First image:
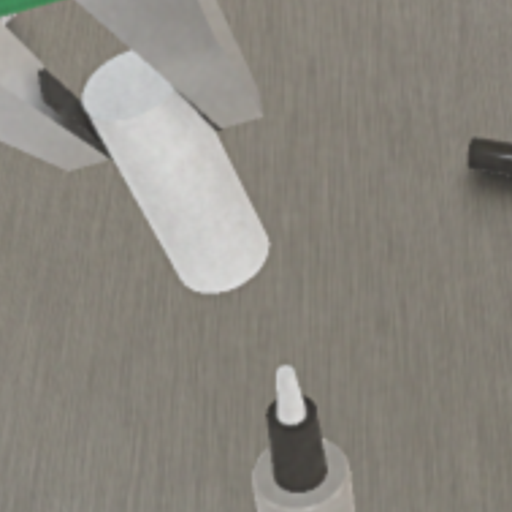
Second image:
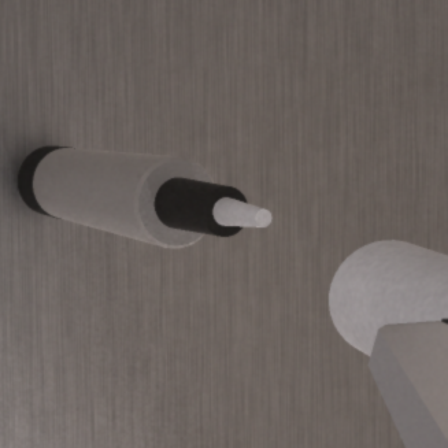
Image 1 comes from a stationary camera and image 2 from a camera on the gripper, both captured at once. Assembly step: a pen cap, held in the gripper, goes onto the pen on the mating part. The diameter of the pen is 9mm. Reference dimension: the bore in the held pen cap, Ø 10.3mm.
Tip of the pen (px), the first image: (285, 372)
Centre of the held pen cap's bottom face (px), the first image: (224, 257)
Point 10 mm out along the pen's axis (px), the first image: (278, 327)
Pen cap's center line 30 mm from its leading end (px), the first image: (143, 103)
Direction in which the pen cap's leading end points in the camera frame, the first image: [0.23, 0.66, 0.71]
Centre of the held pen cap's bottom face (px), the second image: (386, 297)
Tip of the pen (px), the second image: (263, 218)
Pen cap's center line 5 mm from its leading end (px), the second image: (411, 309)
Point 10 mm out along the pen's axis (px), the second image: (308, 226)
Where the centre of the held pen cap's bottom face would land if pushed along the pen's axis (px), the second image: (231, 257)
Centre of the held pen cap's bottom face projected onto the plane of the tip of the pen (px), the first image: (249, 401)
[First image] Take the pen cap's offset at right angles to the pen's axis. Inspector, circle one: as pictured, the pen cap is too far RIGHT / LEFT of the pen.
Left
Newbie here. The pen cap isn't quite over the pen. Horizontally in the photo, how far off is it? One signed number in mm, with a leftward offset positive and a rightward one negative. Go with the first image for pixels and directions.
+6.1 mm
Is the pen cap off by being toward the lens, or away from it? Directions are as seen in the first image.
Toward the lens, 4.6 mm.
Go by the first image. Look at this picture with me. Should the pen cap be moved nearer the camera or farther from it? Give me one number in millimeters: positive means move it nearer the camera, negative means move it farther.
-4.6 mm
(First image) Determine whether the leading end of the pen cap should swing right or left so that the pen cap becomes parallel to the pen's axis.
Left
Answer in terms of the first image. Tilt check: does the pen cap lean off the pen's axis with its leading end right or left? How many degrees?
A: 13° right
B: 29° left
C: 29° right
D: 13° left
A
